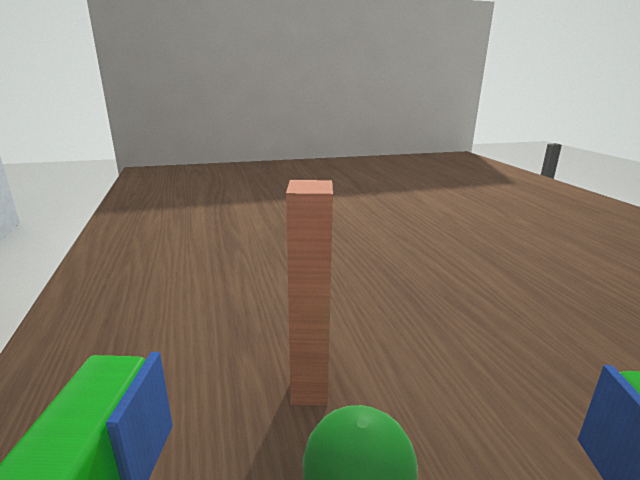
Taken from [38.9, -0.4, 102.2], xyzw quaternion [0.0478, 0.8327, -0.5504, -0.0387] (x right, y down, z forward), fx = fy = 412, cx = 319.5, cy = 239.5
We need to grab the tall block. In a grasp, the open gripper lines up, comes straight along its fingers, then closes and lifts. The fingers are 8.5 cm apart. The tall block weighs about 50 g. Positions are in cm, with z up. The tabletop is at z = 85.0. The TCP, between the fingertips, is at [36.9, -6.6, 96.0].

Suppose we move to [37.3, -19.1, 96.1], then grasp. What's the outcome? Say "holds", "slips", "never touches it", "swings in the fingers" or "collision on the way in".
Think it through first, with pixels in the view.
Open fingertips: [215, 202] and [393, 206]
Their height above the table: 11.1 cm
Way in: clear.
The fingers overlap it by 1.4 cm from their tips.
Width at the pads: 2.0 cm
Once gripped, the pads press on it head-on.
Weight: about 50 g
Center of mass: [310, 299]
The pads can hold that.
Answer: holds
